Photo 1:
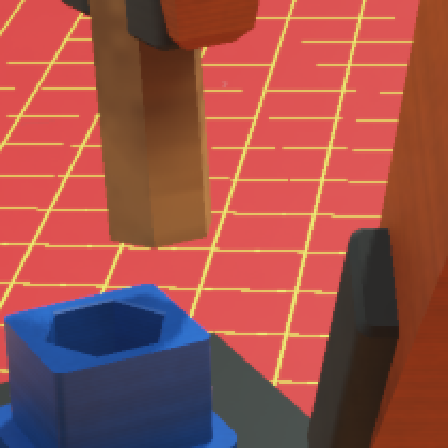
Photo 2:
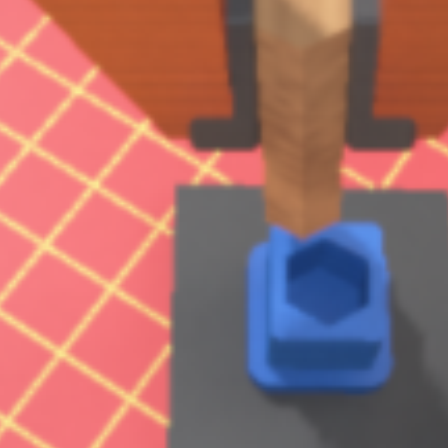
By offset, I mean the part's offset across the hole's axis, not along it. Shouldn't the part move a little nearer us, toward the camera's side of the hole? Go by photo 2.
Yes
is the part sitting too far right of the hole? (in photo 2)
no
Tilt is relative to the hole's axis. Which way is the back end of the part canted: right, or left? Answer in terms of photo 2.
It's canted left.
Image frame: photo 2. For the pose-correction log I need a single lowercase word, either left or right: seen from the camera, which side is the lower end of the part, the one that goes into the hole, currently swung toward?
right
